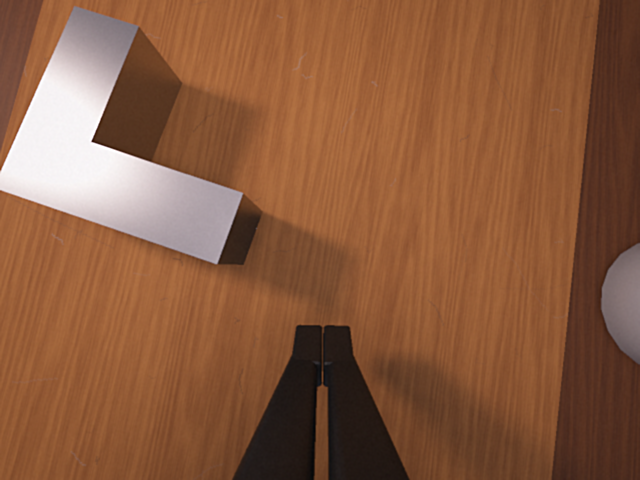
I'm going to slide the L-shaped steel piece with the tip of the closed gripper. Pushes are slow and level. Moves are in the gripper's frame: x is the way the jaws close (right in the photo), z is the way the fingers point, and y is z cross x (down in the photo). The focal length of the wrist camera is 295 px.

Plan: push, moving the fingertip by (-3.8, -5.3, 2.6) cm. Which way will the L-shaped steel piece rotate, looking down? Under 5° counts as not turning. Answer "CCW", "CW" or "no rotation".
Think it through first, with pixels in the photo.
The push goes from (322, 335) to (228, 179).
In the photo, it goes mostly up.
The center of mass is at (135, 163). Projected to the push's height, it's at (121, 156).
The push's line passes right of the center of mass.
Pushing up, right of the center of mass, turns it counterclockwise.
Answer: CCW
